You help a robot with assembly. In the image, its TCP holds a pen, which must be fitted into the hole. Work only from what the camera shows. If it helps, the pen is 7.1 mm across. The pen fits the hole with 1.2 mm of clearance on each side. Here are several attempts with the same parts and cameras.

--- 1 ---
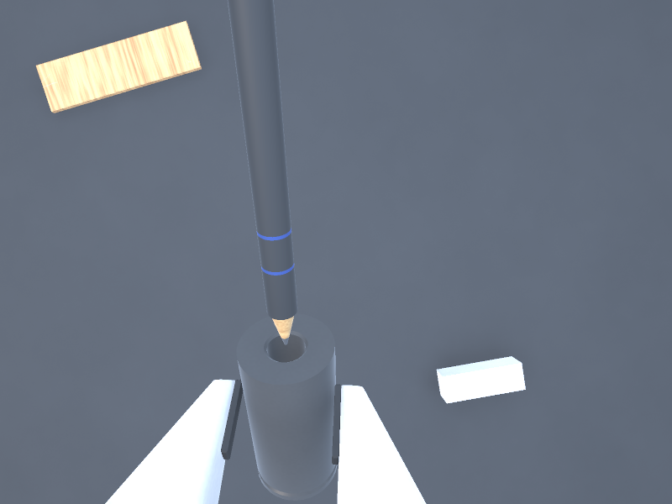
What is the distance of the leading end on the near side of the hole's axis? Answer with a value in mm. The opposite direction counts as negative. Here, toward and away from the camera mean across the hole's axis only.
0.0
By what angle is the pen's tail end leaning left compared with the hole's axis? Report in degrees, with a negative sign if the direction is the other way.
0.0
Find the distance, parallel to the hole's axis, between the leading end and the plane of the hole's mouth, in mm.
0.7 mm

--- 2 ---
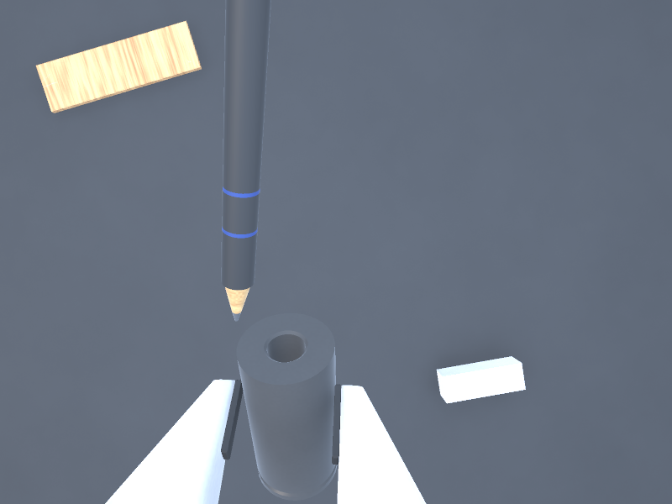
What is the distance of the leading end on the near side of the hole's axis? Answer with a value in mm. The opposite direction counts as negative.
+0.2
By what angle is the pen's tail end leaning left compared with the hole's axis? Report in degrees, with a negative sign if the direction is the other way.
-9.2
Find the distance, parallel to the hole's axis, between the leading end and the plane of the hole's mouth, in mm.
10.8 mm

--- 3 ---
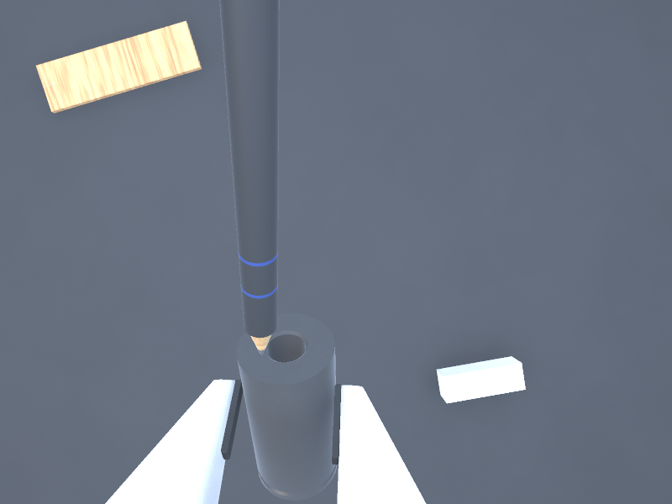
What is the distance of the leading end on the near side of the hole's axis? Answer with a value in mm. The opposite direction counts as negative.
+5.4
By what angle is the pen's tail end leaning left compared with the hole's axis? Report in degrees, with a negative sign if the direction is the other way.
-3.9
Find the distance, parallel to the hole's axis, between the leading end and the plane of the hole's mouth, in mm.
4.1 mm

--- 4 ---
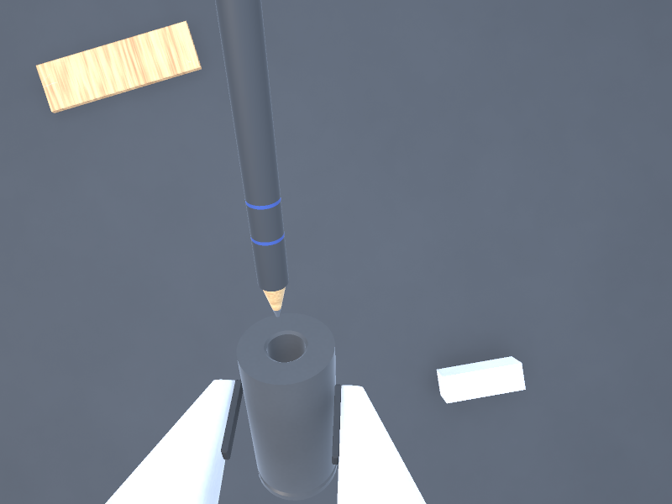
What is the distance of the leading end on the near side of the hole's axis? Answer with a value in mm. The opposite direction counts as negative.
-3.3
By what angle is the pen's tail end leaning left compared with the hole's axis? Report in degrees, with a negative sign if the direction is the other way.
+0.6
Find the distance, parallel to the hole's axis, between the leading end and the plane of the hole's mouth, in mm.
6.9 mm

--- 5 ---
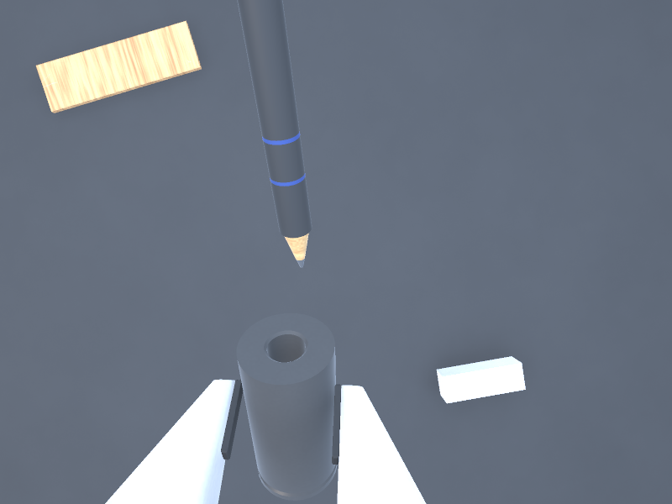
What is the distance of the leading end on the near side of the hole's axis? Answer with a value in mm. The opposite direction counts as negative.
-4.8
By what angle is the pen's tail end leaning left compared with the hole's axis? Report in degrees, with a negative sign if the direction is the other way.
+4.0
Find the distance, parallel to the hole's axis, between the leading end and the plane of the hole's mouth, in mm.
19.8 mm

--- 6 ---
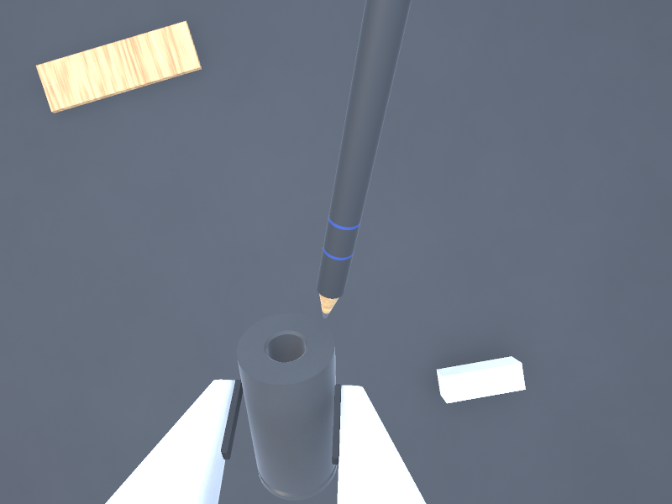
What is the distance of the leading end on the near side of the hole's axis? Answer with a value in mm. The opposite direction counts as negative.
-8.8
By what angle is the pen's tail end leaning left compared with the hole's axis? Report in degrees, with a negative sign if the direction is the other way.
-8.6
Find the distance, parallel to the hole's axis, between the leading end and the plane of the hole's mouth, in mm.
0.2 mm

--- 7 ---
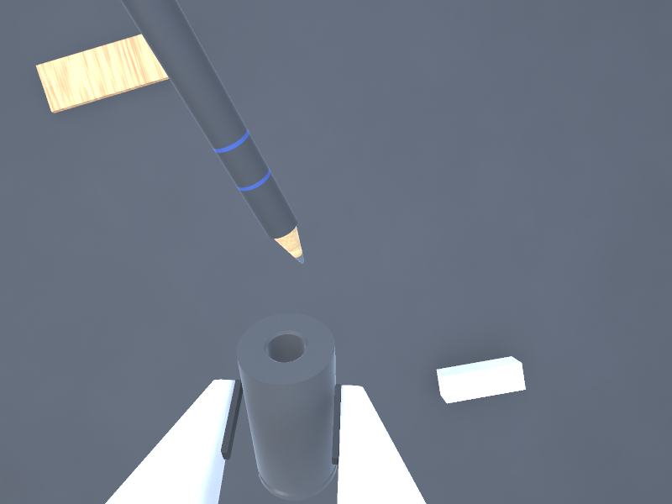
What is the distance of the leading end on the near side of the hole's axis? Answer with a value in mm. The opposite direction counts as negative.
-2.2
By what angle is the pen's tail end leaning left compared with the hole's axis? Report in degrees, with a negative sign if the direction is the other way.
+20.7
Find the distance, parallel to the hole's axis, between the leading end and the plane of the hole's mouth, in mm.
22.8 mm

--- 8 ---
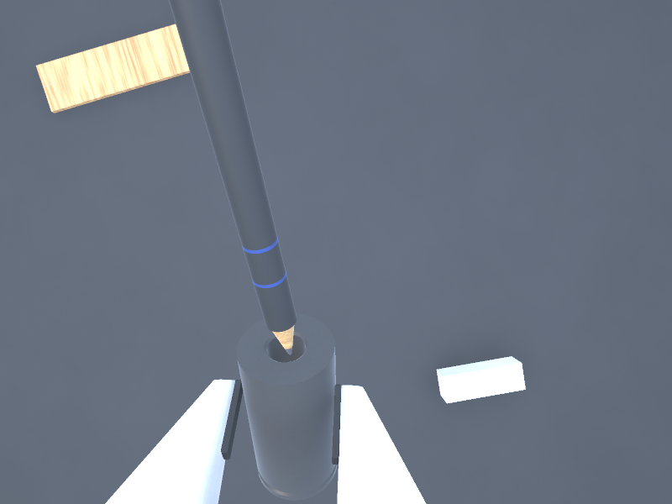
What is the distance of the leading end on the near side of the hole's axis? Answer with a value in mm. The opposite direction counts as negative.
+4.2
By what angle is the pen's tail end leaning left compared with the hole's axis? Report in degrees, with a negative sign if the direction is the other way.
+6.6
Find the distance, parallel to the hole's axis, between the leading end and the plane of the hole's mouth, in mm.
1.5 mm
